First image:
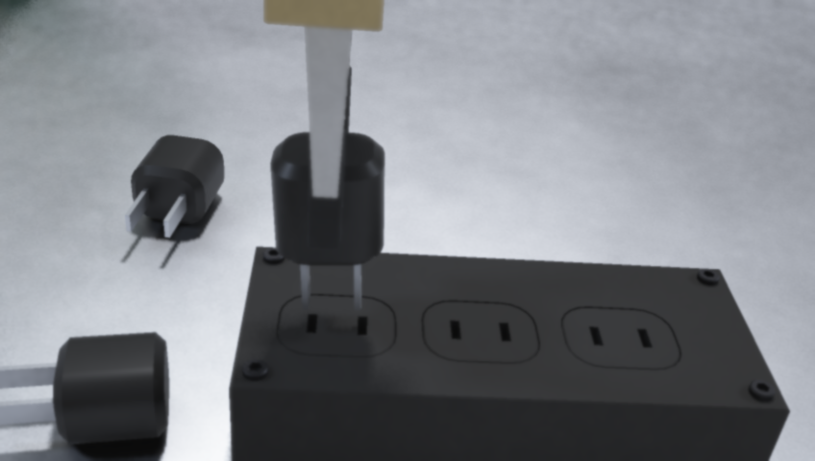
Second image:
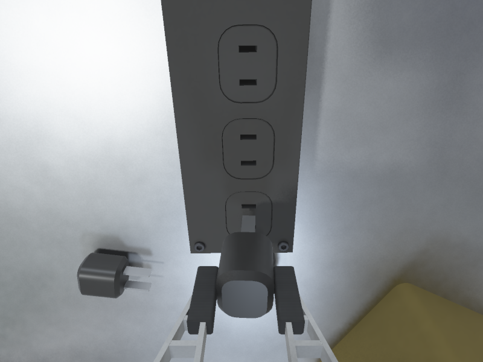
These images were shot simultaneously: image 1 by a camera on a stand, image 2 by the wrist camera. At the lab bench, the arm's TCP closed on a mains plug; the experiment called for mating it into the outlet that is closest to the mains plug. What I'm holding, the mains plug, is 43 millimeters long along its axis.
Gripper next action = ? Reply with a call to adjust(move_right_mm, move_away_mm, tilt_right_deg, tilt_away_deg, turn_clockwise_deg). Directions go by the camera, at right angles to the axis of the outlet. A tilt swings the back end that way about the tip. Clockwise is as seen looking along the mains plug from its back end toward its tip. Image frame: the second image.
adjust(0.1, -1.5, 3, -3, -1)
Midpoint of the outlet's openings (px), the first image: (337, 324)
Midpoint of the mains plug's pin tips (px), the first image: (332, 303)
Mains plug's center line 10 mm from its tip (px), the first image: (331, 270)
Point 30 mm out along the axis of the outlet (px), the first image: (341, 226)
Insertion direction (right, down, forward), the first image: [-0.08, 0.82, 0.56]
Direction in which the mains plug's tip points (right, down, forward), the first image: [-0.02, 0.85, 0.53]
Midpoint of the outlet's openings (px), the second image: (248, 216)
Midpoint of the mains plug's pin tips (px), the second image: (248, 226)
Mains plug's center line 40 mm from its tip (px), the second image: (245, 293)
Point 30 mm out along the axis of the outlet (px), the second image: (249, 256)
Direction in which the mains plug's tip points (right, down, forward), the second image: [0.05, -0.49, 0.87]
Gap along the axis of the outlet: 6.6 mm
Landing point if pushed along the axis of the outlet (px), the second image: (248, 219)
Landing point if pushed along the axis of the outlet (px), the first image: (331, 324)
